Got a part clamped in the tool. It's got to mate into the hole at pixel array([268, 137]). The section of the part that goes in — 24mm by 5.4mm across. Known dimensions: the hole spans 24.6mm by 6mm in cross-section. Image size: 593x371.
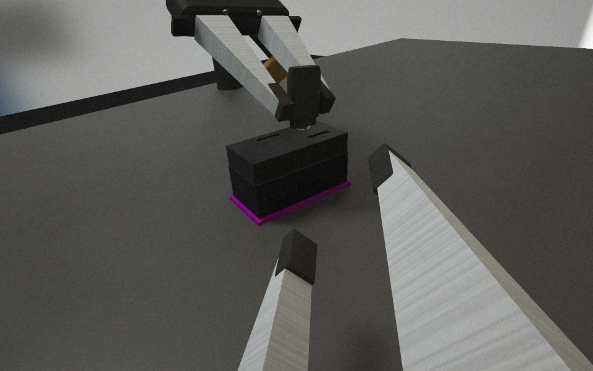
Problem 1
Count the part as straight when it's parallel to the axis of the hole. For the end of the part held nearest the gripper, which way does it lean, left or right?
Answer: right
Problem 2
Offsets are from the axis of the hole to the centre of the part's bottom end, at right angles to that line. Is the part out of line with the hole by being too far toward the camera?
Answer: Yes
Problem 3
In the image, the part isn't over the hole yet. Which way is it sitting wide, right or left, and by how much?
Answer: Right, 31 mm
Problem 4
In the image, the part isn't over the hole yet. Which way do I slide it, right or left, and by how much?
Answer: Left, 31 mm
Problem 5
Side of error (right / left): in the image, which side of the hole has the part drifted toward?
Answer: Right
